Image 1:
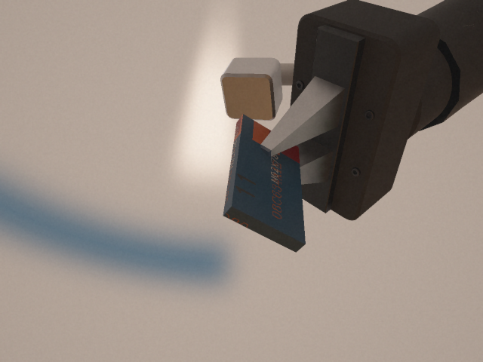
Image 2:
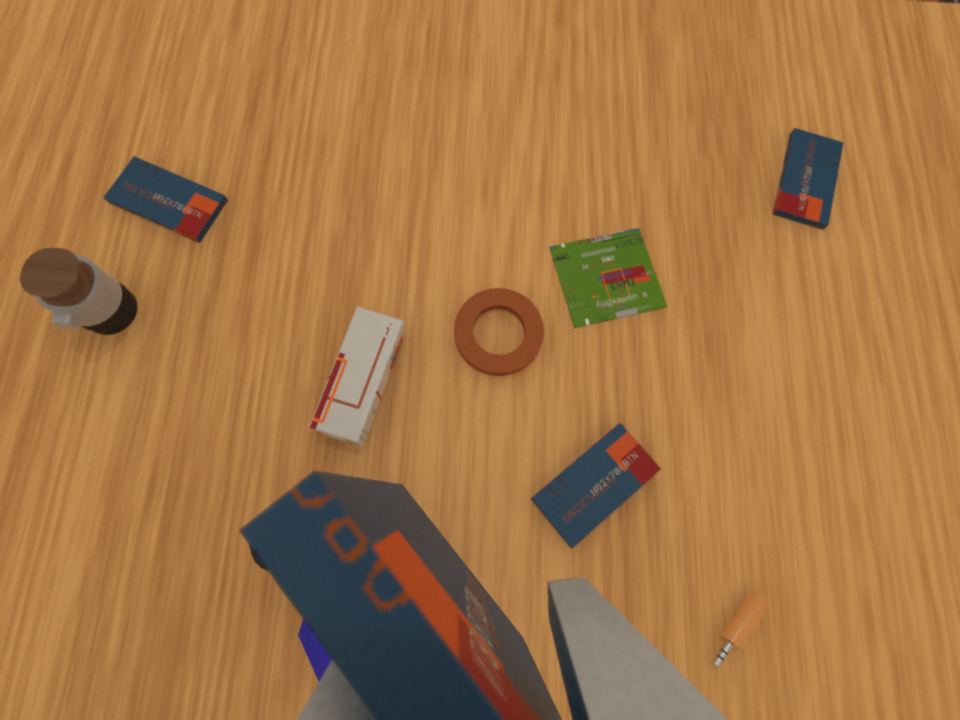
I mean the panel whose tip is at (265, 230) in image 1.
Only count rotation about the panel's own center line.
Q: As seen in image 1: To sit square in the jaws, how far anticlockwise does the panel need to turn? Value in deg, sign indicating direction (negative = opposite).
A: 32
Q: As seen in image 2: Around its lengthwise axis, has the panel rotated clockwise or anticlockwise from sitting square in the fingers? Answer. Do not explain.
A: Anticlockwise
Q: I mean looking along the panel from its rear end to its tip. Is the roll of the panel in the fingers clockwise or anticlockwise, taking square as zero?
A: Anticlockwise
